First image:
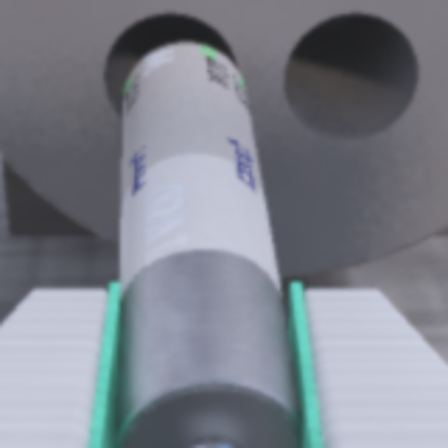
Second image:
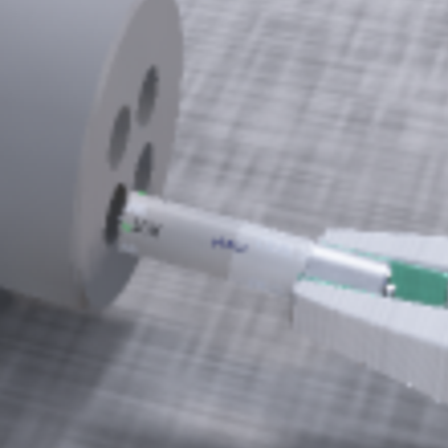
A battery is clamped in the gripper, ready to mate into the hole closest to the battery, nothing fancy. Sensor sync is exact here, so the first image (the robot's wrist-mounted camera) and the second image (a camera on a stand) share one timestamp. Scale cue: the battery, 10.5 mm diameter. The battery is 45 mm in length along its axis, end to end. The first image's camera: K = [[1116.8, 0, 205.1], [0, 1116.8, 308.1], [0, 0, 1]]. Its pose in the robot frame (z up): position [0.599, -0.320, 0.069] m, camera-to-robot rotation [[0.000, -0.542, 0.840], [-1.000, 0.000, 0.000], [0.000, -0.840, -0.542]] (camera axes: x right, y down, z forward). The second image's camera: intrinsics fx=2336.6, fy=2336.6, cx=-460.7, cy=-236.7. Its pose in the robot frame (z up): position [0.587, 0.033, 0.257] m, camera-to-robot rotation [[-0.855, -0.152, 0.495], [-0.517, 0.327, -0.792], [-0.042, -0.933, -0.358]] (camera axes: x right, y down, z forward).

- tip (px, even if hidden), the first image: (184,99)
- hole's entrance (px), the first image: (171,79)
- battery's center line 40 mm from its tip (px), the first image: (208,407)
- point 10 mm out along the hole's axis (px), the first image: (168,125)
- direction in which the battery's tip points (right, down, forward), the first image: [-0.05, -0.59, 0.80]
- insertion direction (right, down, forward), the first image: [0.00, -0.54, 0.84]
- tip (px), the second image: (124,220)
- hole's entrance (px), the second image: (115,215)
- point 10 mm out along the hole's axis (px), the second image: (171,229)
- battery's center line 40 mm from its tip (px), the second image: (360,286)
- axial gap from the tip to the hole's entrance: 1.4 mm
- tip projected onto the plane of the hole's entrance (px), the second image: (117,218)
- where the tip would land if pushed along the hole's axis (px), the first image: (185,93)

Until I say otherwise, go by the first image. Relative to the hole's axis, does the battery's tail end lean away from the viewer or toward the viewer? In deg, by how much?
away, 3 degrees

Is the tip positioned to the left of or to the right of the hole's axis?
right

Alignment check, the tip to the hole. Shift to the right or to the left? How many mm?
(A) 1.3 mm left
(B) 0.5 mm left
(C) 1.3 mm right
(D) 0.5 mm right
A

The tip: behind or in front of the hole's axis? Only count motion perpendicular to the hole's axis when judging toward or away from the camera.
behind

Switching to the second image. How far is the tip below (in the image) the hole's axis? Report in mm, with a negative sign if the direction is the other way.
0.4
